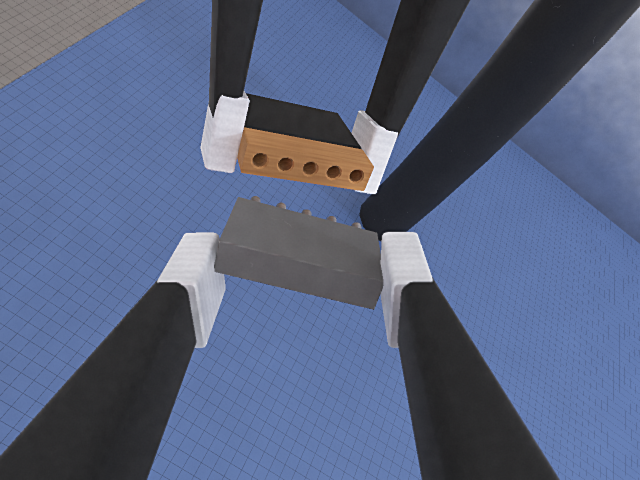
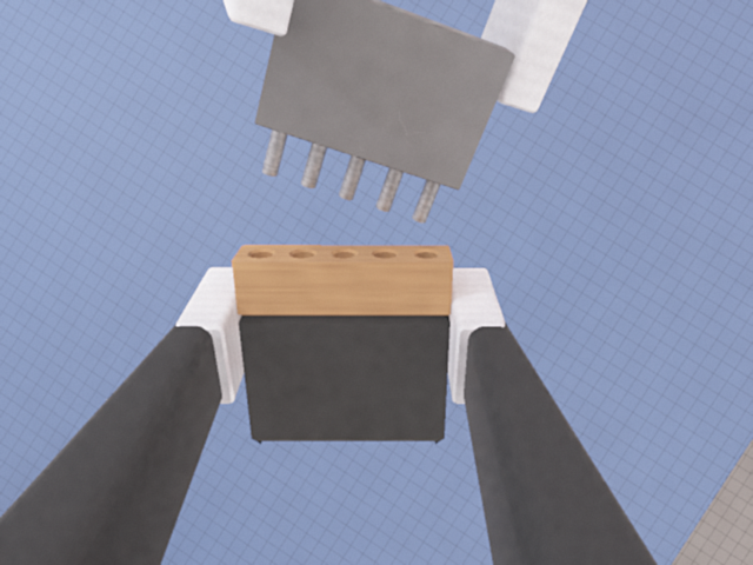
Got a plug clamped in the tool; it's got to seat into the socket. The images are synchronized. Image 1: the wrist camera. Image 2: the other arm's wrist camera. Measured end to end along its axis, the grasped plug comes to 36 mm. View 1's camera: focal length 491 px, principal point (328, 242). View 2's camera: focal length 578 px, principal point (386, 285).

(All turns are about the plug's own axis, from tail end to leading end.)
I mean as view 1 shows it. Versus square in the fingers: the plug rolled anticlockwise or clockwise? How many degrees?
Clockwise, 16.2 degrees
